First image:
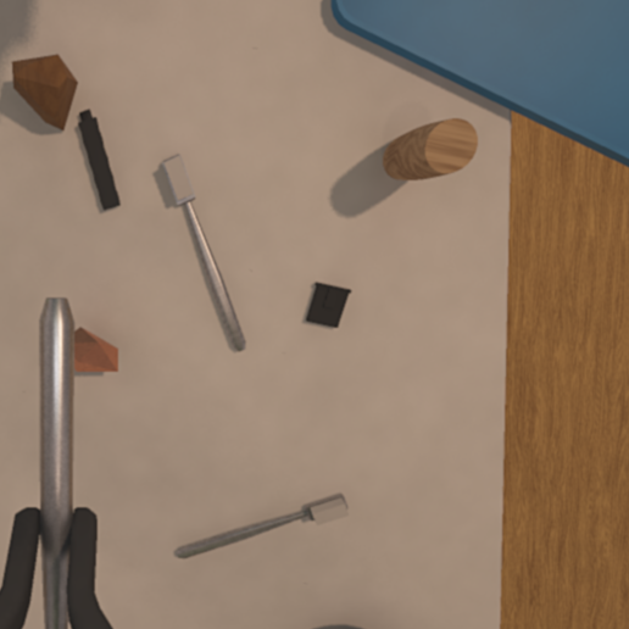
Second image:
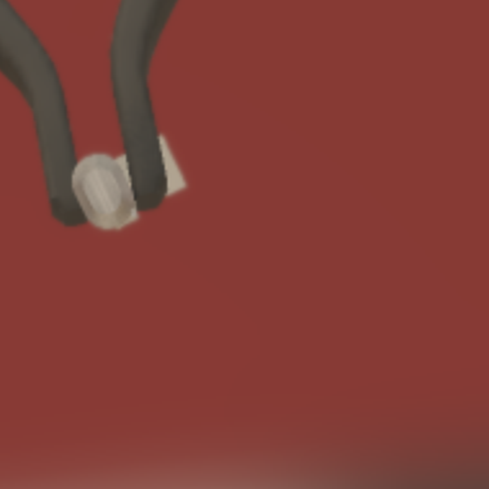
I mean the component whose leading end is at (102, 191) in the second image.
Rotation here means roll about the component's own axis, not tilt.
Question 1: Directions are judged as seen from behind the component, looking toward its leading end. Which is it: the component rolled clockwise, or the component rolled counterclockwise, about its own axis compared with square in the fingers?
clockwise
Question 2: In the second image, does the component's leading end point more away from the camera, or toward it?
toward
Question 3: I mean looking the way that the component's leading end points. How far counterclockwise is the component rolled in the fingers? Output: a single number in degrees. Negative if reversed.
-16
